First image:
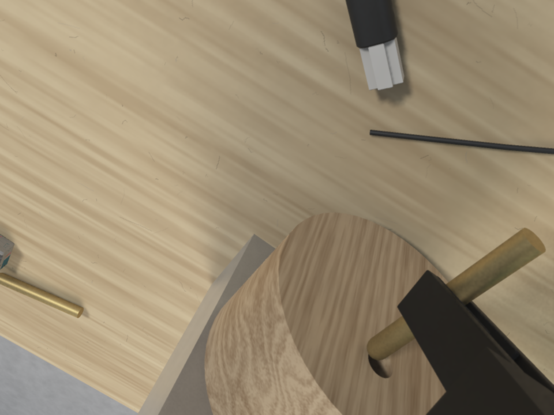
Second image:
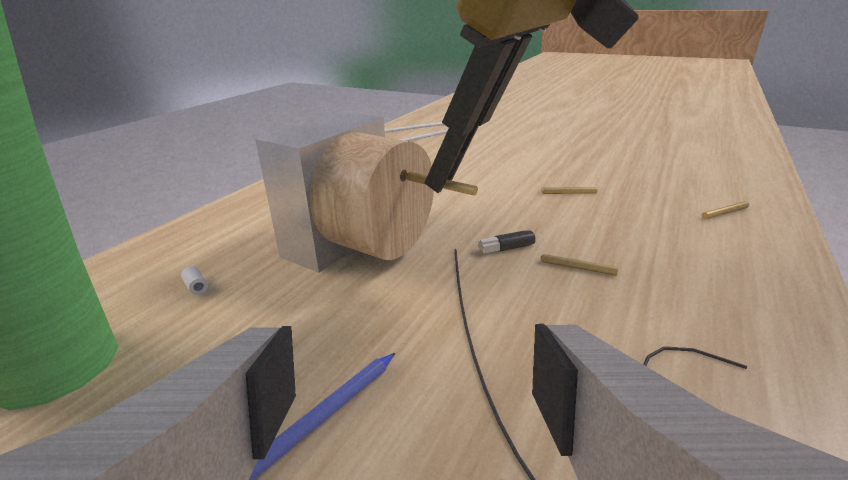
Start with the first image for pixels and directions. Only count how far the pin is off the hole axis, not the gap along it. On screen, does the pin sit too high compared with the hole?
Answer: Yes

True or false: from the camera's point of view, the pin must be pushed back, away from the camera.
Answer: True
